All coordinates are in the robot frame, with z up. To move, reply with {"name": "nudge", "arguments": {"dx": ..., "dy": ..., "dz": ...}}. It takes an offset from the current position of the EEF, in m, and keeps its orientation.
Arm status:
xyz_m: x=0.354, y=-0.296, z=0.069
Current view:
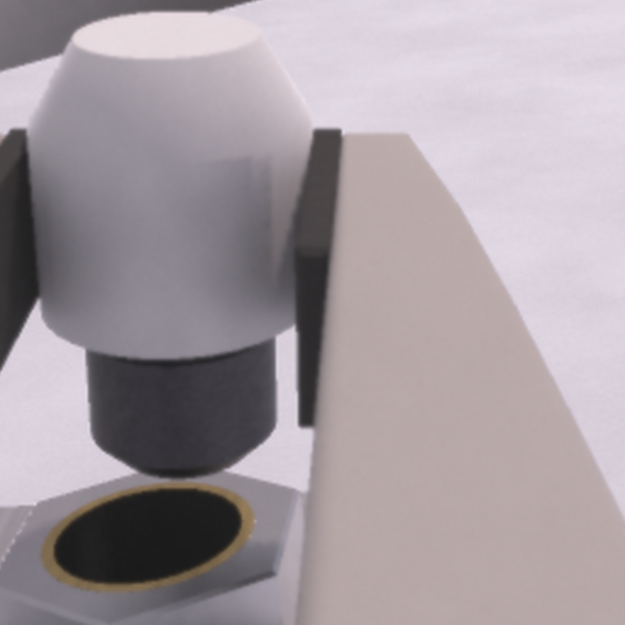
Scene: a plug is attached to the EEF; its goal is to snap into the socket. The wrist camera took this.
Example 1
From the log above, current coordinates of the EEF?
x=0.354, y=-0.296, z=0.069

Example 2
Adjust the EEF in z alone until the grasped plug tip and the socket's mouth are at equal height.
{"name": "nudge", "arguments": {"dx": 0.000, "dy": 0.000, "dz": -0.008}}
